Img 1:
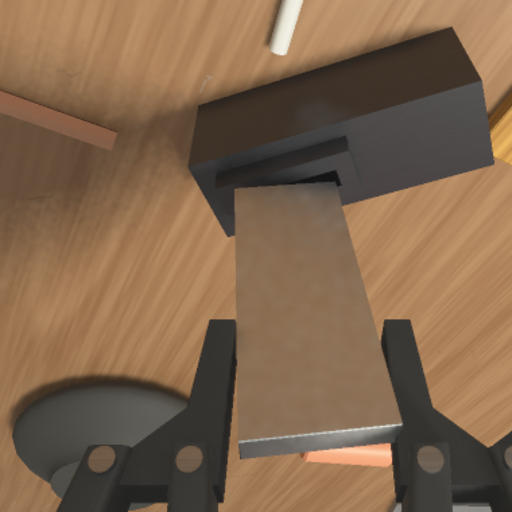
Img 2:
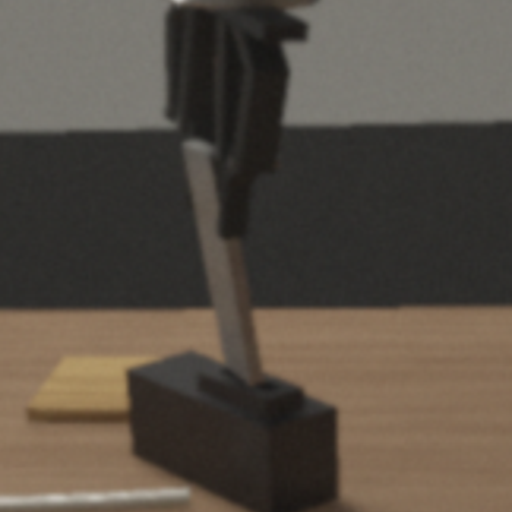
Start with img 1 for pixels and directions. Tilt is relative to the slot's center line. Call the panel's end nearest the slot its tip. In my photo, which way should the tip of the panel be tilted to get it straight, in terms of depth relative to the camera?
Toward the camera
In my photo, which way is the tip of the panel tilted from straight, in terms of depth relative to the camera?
Away from the camera
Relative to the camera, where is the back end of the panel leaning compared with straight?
Toward the camera
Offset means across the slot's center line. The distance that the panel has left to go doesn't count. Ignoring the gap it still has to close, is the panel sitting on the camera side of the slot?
Yes
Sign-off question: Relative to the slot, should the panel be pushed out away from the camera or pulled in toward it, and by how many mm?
Out away from the camera, 2.4 mm
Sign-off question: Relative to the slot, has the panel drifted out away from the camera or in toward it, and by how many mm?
In toward the camera, 2.4 mm
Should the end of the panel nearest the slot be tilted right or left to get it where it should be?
right
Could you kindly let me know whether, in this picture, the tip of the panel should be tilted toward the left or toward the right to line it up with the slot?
The tip should be tilted toward the right.
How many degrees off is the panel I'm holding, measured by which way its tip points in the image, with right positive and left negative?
-3°
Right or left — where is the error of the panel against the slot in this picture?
Left
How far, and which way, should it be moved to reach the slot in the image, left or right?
1.4 mm right
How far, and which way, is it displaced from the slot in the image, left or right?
1.4 mm left
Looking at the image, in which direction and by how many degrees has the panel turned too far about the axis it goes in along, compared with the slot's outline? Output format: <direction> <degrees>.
clockwise 17
